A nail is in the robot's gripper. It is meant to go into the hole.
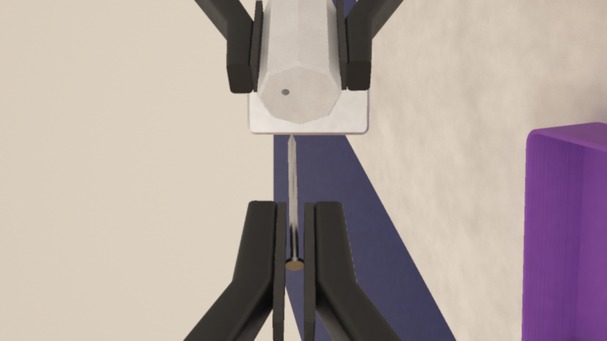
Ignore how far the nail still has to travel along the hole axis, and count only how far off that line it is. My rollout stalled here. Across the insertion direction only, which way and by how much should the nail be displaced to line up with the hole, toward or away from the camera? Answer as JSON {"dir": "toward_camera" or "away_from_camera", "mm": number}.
{"dir": "toward_camera", "mm": 1}
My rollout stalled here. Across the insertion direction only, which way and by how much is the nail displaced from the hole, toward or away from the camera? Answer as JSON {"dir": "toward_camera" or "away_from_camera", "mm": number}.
{"dir": "away_from_camera", "mm": 1}
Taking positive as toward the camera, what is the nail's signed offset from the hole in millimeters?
-1 mm
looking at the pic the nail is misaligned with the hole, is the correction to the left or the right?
to the left
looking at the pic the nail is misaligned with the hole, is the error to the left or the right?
to the right
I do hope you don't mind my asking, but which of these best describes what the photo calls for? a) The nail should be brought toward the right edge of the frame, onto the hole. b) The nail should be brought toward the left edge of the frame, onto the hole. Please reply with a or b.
b
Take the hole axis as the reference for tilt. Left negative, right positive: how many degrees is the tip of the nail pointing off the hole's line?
-2°
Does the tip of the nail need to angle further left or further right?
Further right
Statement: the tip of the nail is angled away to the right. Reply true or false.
false
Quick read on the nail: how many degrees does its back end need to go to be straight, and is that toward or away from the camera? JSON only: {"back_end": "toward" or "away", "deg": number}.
{"back_end": "toward", "deg": 3}
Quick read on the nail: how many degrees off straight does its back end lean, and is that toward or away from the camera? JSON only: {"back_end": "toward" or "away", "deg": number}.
{"back_end": "away", "deg": 3}
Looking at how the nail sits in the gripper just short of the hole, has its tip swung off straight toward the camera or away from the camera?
Its tip has swung 3° toward the camera.
